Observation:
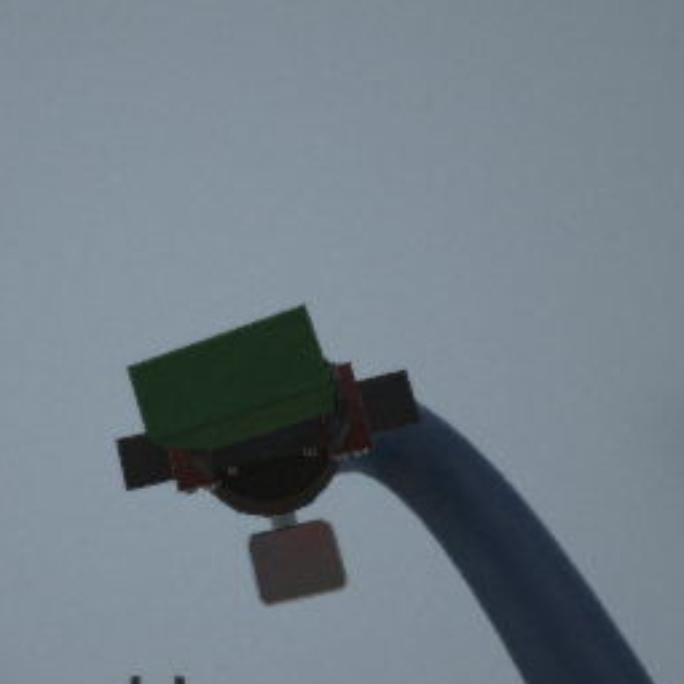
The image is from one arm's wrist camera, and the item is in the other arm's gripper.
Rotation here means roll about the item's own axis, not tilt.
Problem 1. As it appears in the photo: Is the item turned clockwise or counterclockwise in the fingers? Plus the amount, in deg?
4° counterclockwise
